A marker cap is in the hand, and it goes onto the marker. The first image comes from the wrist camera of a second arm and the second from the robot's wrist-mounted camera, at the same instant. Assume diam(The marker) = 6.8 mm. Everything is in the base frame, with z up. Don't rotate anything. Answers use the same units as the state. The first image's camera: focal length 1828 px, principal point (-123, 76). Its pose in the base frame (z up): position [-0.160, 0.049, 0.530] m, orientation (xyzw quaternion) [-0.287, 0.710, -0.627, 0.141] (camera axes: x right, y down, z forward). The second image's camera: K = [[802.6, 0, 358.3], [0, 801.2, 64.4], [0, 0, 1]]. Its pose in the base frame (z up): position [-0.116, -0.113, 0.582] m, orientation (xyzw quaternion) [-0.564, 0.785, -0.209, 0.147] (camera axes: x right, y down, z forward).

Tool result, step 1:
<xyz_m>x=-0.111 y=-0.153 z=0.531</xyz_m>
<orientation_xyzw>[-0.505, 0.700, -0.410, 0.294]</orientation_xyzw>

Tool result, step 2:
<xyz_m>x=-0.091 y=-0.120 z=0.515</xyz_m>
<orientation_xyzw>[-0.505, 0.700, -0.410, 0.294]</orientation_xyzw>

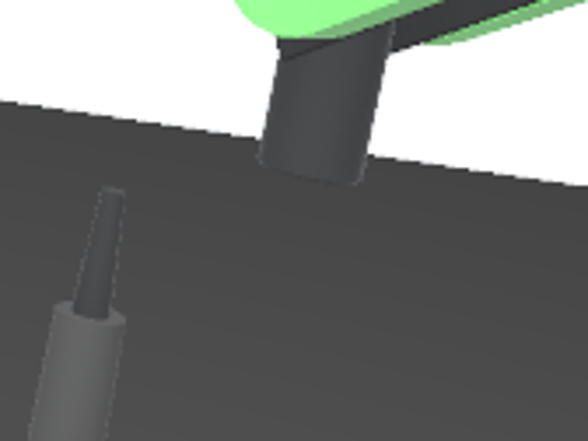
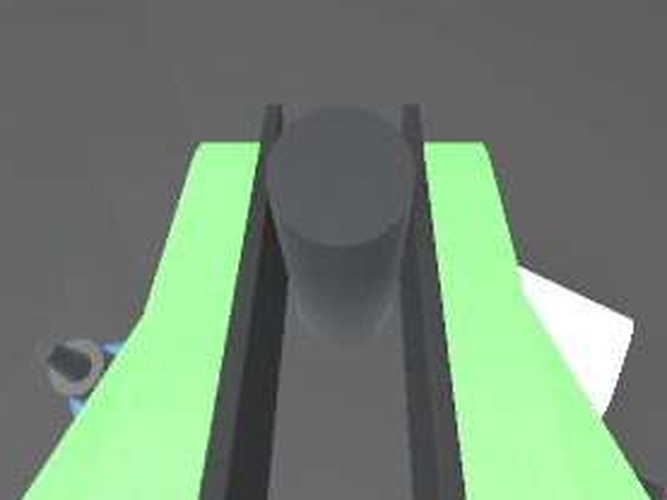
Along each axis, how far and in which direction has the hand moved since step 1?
x=0.020 y=0.033 z=-0.016
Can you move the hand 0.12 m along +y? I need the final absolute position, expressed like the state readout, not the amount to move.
x=-0.091 y=0.000 z=0.515
